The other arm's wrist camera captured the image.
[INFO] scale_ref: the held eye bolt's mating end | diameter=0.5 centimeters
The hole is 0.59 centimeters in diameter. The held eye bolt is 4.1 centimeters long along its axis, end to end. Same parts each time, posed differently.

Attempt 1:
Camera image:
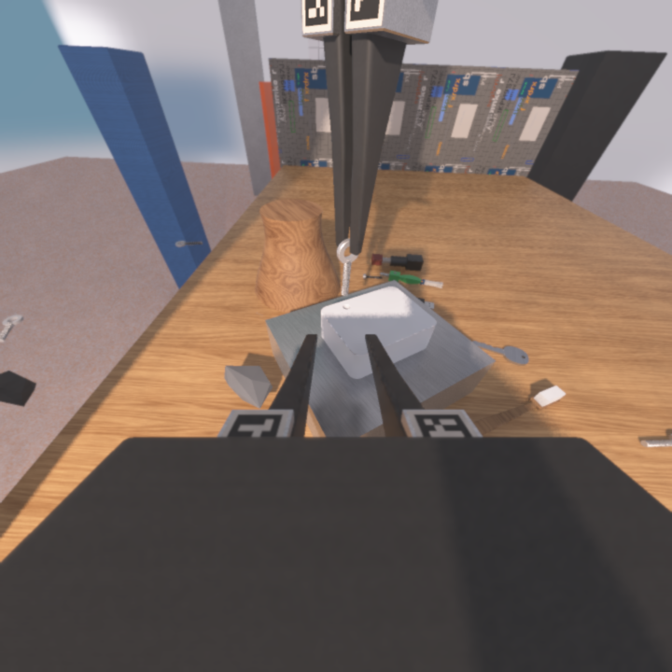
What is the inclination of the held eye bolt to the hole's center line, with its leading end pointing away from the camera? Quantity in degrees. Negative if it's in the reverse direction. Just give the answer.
0.3
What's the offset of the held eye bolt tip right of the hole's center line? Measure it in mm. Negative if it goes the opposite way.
-2
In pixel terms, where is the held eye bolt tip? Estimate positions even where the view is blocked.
(344, 293)
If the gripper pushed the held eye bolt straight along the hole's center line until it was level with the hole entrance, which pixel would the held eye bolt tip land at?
(343, 311)
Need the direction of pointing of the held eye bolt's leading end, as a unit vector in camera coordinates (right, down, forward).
[-0.05, 0.70, 0.71]
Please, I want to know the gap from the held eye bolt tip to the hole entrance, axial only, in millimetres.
17 mm

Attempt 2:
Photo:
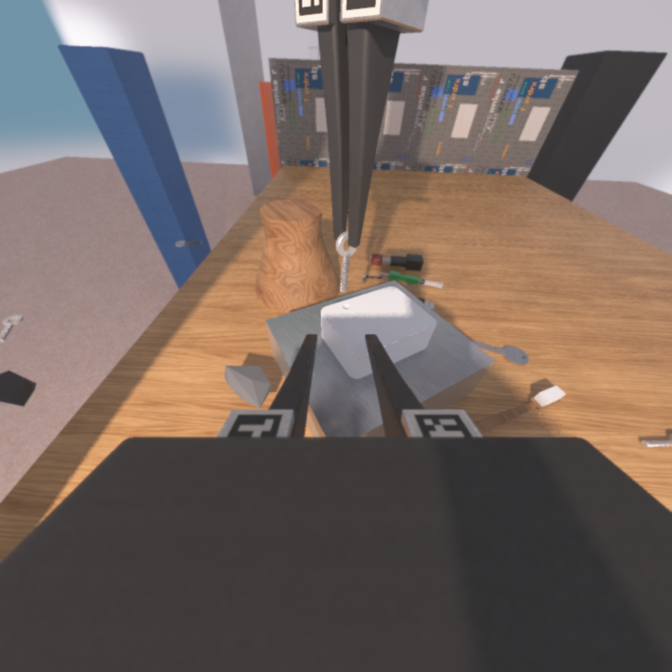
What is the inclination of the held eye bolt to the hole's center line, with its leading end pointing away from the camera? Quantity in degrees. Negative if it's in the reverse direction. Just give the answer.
-5.8
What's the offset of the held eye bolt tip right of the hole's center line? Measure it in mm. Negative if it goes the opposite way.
-3
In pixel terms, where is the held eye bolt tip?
(343, 290)
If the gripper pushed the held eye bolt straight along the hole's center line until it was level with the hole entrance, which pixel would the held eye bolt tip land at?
(342, 311)
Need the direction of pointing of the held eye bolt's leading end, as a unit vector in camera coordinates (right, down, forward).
[-0.06, 0.77, 0.64]
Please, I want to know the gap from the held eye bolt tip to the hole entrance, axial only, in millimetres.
20 mm

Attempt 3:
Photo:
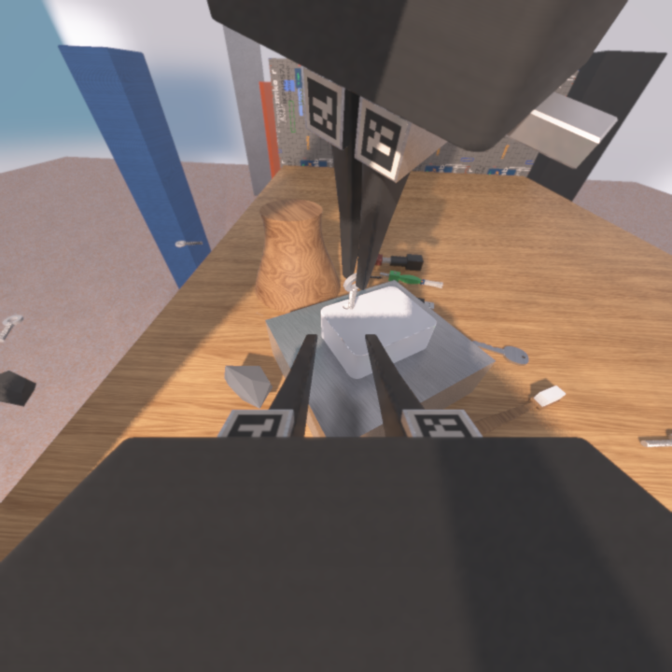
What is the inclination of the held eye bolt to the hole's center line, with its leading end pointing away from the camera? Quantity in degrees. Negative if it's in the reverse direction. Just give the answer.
21.5
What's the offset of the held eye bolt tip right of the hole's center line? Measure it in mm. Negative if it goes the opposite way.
3
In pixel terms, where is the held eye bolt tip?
(350, 307)
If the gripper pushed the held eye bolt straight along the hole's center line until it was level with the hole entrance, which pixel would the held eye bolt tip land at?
(350, 308)
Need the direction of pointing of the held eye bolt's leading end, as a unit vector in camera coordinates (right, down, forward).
[-0.03, 0.39, 0.92]
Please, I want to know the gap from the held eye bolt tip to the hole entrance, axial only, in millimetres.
1 mm

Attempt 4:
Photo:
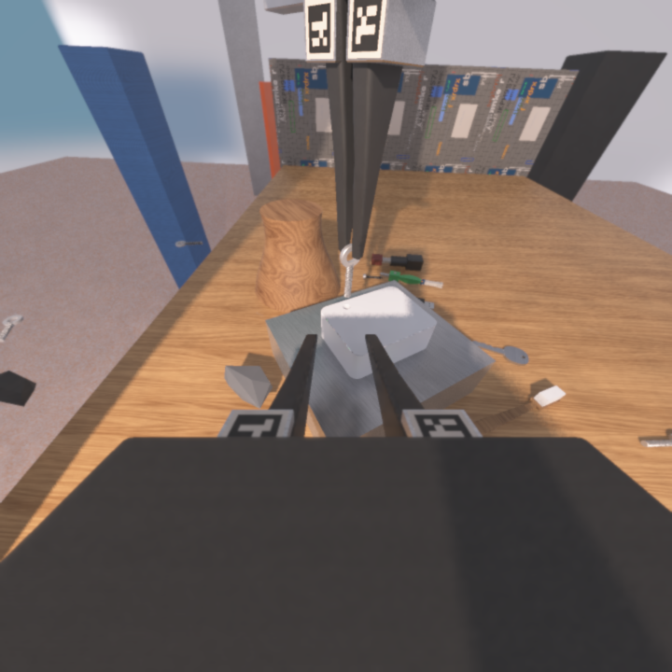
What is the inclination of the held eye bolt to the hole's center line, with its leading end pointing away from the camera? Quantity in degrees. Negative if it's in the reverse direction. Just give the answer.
0.3
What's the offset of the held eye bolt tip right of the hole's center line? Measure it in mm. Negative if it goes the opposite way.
0
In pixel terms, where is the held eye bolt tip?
(347, 295)
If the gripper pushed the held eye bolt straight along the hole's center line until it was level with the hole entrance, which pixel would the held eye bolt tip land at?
(346, 306)
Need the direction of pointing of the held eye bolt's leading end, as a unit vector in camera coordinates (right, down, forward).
[-0.04, 0.70, 0.71]
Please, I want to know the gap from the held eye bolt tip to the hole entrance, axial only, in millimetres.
11 mm

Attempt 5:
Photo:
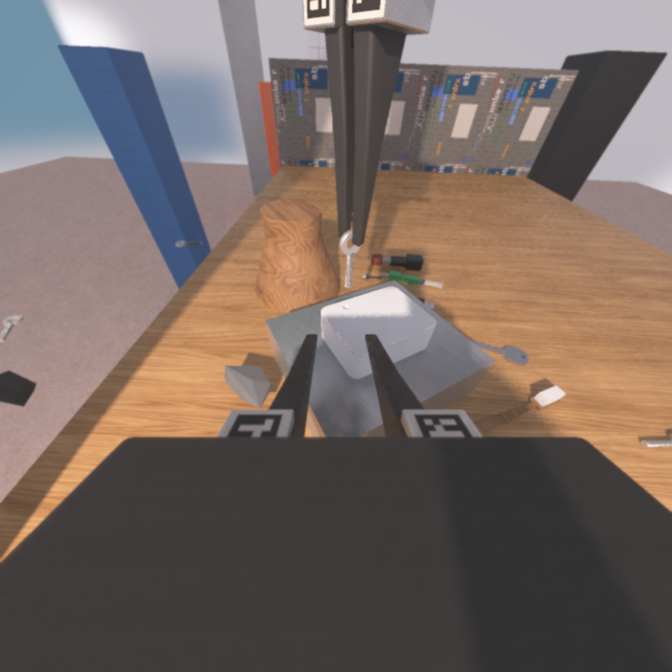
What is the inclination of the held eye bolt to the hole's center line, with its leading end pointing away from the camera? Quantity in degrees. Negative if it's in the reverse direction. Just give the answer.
0.0
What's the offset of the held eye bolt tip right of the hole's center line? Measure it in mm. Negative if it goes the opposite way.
0
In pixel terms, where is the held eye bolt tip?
(348, 286)
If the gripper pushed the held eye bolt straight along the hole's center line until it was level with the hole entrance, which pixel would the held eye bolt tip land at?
(346, 306)
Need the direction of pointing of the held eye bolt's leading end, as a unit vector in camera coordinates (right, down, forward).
[-0.03, 0.70, 0.71]
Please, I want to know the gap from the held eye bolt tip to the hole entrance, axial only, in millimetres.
20 mm

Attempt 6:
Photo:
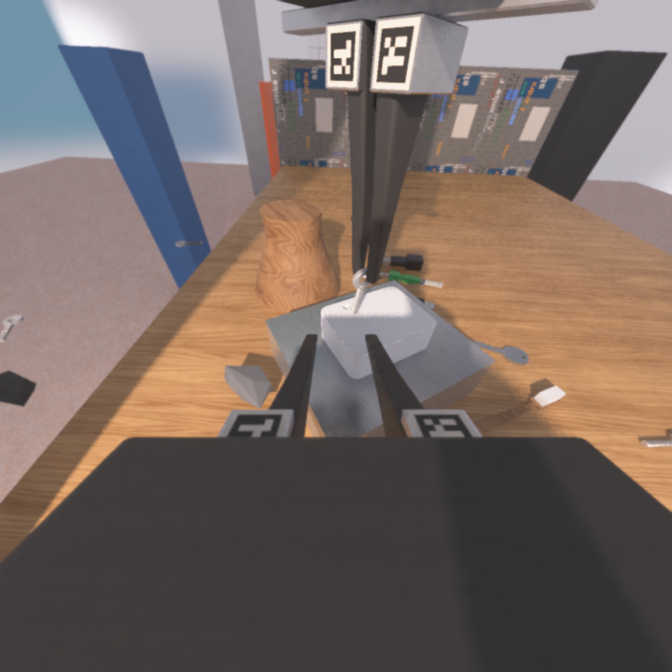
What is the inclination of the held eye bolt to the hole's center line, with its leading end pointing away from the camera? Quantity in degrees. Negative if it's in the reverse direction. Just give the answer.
8.1
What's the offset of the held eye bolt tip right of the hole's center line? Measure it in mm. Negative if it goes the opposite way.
6
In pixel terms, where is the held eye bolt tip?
(353, 312)
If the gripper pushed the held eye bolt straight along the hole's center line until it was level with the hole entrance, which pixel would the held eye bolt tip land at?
(353, 315)
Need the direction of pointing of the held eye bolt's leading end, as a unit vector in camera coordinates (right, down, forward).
[-0.14, 0.58, 0.80]
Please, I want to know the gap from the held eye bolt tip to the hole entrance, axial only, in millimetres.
4 mm

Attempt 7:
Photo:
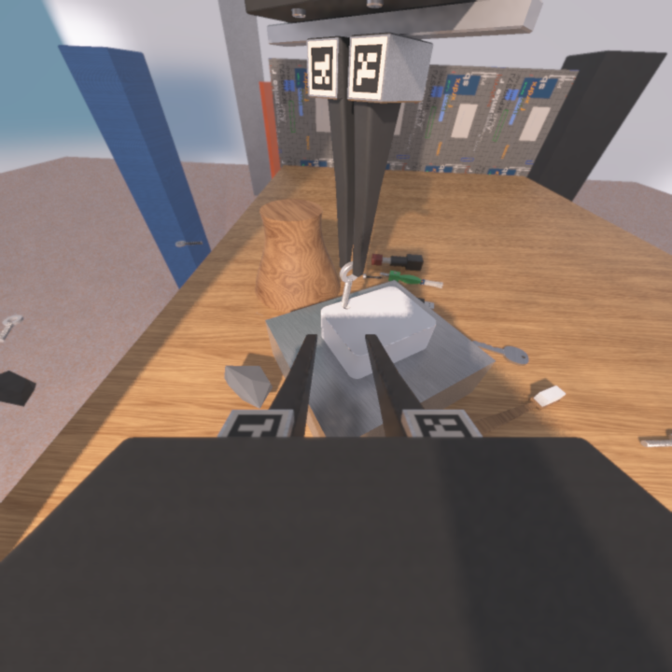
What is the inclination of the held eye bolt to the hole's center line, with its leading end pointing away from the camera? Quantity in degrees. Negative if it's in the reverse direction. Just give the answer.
7.0
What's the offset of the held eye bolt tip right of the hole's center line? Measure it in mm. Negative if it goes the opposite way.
-2
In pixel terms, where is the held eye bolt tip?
(344, 305)
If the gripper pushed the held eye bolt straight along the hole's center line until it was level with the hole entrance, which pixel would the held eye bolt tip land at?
(344, 306)
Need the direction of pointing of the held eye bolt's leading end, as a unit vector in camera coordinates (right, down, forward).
[-0.11, 0.60, 0.79]
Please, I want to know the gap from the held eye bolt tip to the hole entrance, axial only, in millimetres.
0 mm

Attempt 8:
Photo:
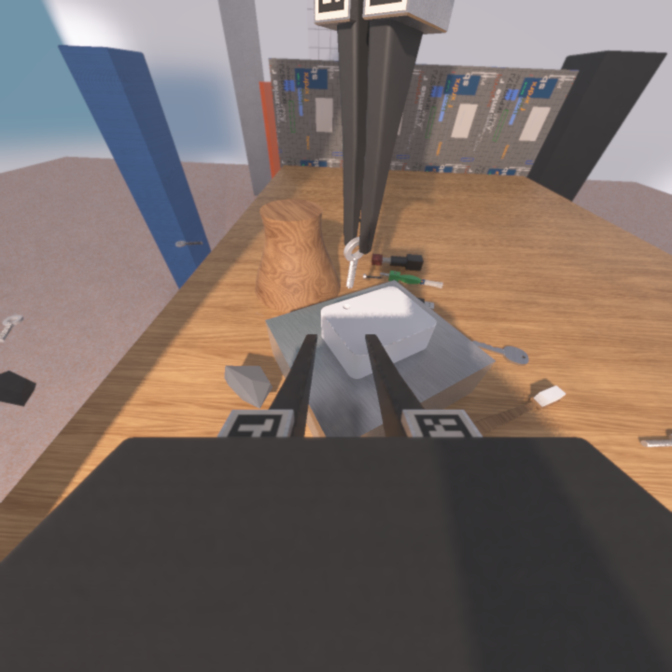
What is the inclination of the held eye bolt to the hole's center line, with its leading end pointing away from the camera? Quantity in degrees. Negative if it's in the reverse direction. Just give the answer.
14.2
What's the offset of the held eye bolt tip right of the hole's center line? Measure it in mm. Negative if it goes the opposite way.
1
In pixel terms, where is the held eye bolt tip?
(349, 285)
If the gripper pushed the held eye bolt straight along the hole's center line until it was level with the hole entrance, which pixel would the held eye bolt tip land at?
(348, 307)
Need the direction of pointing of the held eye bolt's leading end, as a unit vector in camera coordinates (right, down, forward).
[-0.07, 0.50, 0.86]
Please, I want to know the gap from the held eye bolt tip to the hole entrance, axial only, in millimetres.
21 mm
